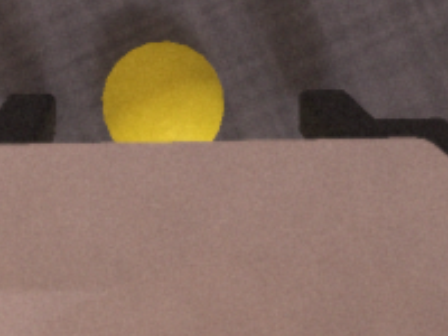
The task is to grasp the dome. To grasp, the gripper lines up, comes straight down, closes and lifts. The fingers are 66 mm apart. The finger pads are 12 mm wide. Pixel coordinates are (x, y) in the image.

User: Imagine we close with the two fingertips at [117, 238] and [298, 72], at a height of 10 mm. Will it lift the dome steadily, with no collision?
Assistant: No.
